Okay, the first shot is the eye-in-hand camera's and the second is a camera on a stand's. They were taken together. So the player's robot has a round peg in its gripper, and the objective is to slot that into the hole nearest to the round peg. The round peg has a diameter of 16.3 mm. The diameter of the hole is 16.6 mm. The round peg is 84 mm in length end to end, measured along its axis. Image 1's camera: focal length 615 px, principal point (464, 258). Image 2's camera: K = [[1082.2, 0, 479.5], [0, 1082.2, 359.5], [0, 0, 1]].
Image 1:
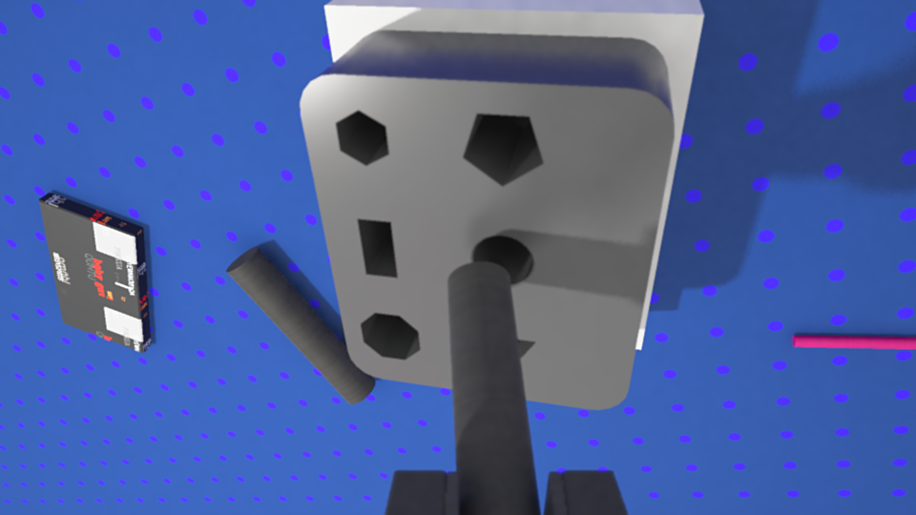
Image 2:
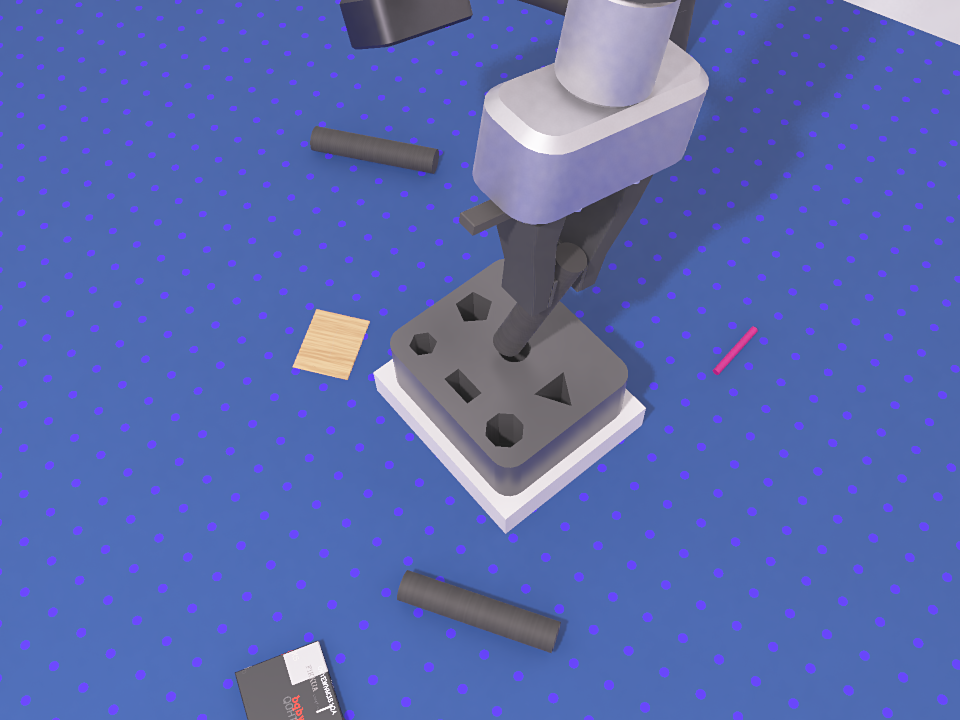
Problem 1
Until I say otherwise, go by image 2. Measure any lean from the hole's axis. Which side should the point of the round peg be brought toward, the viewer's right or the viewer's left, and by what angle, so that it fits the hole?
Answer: The viewer's right, 21°

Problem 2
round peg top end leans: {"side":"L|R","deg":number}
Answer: {"side":"R","deg":21}

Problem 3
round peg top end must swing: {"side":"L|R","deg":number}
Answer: {"side":"L","deg":21}

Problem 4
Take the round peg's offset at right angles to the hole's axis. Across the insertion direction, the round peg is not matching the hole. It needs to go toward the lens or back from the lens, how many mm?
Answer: Back from the lens, 2.6 mm.

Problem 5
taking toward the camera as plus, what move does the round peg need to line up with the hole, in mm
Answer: -2.6 mm

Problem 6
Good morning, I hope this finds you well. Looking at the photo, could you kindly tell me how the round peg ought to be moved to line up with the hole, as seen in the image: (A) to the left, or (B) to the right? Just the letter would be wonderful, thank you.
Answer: B

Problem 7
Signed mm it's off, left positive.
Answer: 3.7 mm
